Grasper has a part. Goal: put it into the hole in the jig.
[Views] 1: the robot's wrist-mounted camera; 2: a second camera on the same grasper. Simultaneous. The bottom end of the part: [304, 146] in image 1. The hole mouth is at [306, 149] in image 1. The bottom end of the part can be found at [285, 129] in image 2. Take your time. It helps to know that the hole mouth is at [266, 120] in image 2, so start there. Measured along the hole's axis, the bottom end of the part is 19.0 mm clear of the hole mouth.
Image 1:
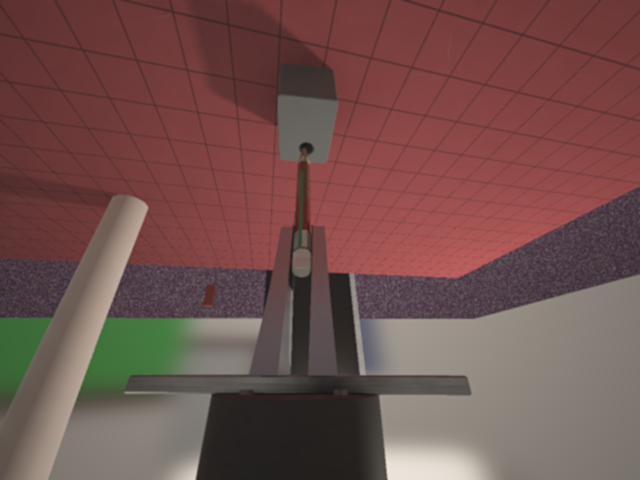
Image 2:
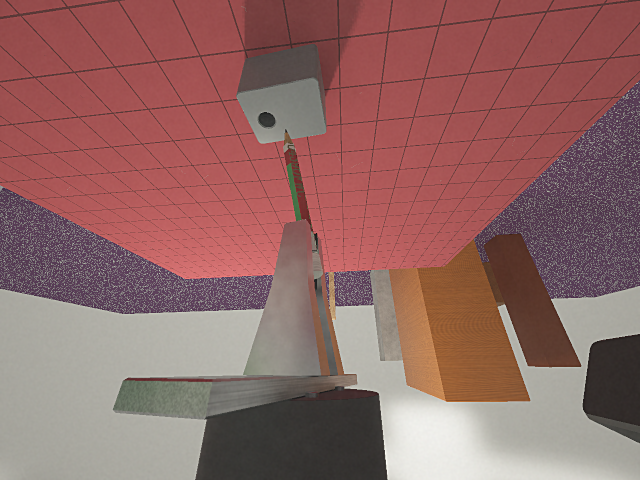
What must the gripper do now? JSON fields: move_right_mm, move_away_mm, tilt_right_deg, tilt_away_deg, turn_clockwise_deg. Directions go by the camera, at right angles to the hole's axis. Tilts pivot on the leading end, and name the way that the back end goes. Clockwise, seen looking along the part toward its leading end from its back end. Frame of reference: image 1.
{"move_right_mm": 1.5, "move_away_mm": 17.9, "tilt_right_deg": 1, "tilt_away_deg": 11, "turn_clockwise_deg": 0}
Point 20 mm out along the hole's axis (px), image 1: [306, 164]
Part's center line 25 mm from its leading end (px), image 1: [303, 163]
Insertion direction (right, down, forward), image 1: [-0.04, -0.87, 0.49]
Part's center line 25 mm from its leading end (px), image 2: [289, 151]
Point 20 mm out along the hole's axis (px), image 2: [264, 137]
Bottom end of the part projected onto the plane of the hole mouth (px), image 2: [286, 113]
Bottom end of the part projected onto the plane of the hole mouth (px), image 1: [304, 131]
